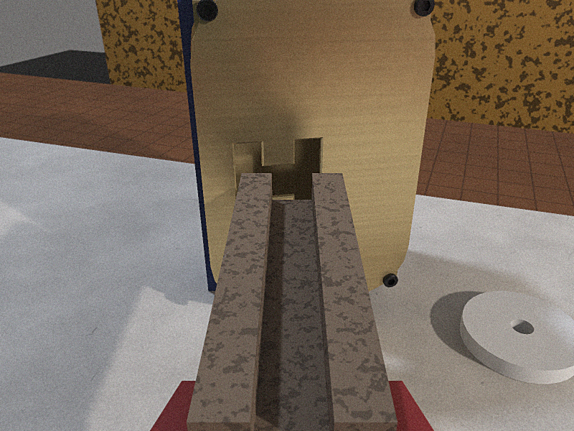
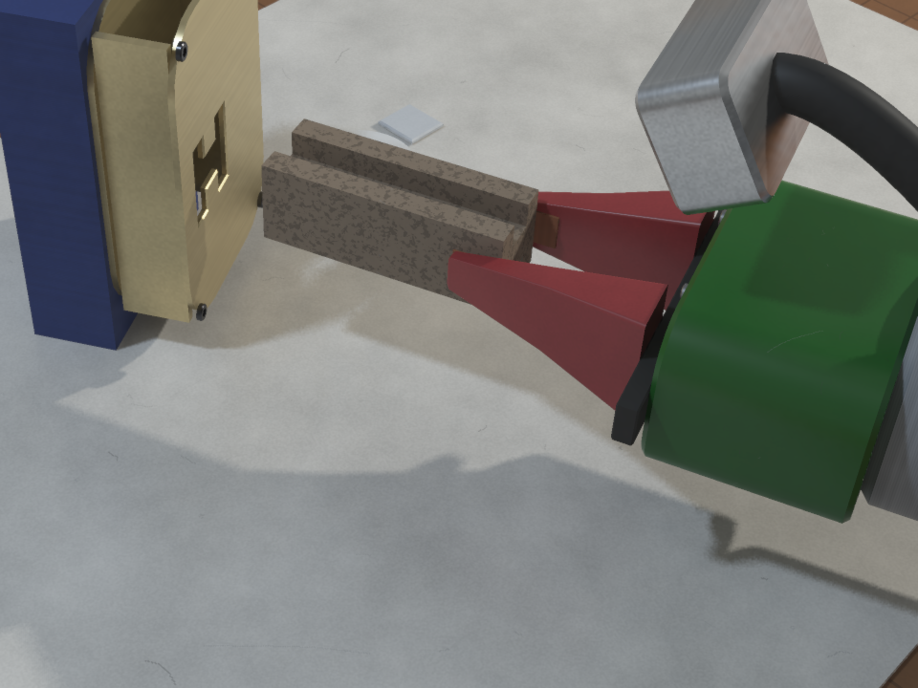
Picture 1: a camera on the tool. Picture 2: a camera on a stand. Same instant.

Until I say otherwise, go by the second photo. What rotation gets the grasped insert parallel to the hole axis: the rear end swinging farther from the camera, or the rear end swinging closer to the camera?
farther
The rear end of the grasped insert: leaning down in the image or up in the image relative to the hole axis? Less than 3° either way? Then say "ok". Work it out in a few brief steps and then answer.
Tip at (283, 177)
50 mm back along its center line: (442, 227)
If it were straight, that would be at (453, 208)
The difference has a component of 20.5 px down in the image
At about 3.56 px/mm, that's 20.5 / 3.56 = 5.8 mm
Its rear end leans asin(5.8 / 50) = 7° that way, so its tip points up in the image
Answer: down
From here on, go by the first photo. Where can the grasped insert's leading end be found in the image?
(292, 216)
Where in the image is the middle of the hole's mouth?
(279, 182)
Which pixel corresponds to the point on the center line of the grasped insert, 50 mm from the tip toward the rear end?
(292, 358)
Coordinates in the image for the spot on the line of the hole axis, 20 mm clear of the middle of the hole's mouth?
(290, 213)
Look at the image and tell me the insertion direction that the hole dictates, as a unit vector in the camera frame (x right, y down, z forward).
[-0.18, -0.48, 0.86]
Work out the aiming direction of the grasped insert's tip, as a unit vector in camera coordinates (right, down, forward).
[0.00, -0.49, 0.87]
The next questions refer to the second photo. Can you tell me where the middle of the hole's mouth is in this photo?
(211, 164)
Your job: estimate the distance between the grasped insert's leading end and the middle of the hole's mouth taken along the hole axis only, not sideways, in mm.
21.9 mm
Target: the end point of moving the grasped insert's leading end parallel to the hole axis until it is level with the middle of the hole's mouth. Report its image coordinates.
(211, 164)
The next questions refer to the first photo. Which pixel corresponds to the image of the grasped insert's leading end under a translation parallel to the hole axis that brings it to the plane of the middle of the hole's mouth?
(279, 182)
